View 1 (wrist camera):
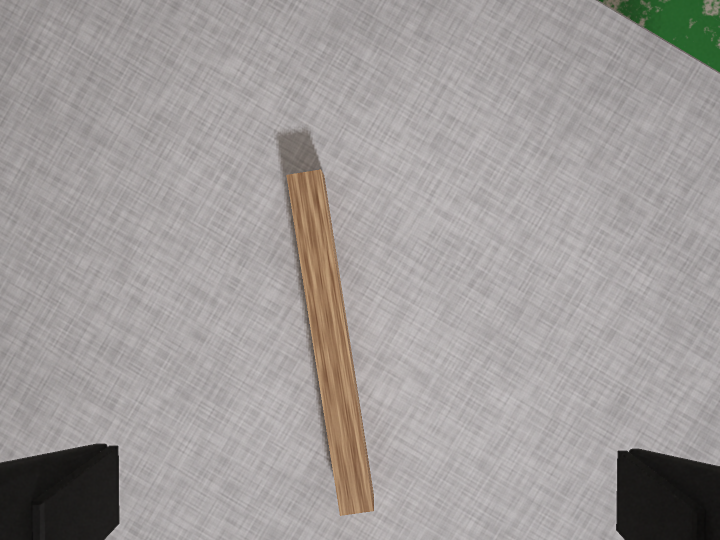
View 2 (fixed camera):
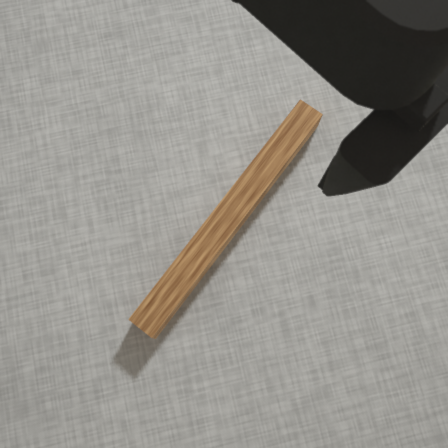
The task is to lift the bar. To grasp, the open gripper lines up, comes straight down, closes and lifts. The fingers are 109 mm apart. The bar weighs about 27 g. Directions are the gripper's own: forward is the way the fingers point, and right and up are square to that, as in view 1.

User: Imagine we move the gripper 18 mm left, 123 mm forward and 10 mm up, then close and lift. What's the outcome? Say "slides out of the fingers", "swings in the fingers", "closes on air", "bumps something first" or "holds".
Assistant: closes on air

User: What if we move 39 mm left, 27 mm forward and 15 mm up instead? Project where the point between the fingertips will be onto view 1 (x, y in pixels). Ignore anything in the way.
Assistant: (225, 387)

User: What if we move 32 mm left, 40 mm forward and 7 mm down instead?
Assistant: (261, 448)

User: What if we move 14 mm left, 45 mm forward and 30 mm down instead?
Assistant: (321, 515)

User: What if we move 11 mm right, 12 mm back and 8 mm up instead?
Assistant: (422, 476)
